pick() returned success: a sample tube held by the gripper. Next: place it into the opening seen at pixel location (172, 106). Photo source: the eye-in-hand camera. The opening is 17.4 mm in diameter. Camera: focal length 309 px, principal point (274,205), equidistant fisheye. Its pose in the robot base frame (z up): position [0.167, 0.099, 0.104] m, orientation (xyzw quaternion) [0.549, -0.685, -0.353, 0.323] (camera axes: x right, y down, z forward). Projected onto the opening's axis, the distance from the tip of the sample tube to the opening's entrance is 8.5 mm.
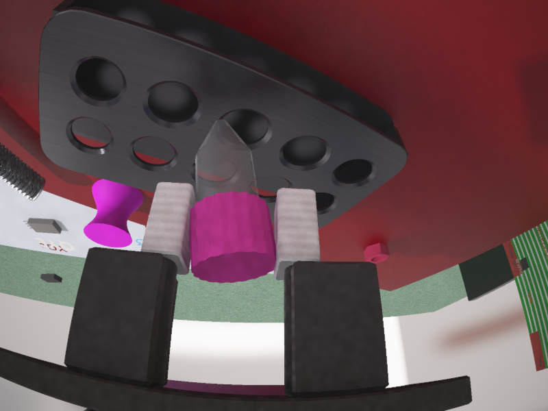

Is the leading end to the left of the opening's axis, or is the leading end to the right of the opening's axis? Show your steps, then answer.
Leading end at (220,124), opening at (172,106)
Gap along the axis ≈ 8.5 mm
Pushed straight in, it lands at (222,107)
Its miss has a component of 49.9 px to the right
Scale that way ≈ 3.0 px/mm
Offset = 49.9 / 3.0 = 16.6 mm
Answer: right

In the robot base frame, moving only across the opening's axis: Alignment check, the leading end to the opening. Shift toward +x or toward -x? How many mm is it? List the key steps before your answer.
Move to the right ≈ -16.6 mm, along [-0.49, -0.87, 0.00]
Move further from the camera ≈ 3.1 mm, along [-0.87, 0.49, 0.00]
x: -16.6 × -0.49 + 3.1 × -0.87 = 5.4 mm
Answer: +x, 5.4 mm

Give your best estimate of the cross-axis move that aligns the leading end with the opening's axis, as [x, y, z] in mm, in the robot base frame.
[5.4, 16.1, 0.0]

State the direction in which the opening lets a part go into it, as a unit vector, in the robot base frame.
[0.00, 0.00, -1.00]

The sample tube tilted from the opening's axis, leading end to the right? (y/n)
no

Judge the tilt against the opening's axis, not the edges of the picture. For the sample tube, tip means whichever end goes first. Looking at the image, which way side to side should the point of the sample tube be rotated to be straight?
Right

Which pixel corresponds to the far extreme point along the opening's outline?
(170,124)

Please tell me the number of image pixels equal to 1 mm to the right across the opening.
2.9

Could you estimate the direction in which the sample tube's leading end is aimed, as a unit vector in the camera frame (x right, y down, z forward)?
[-0.16, -0.85, 0.51]

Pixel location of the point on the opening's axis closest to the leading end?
(167,123)

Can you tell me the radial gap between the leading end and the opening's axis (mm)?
16.9 mm
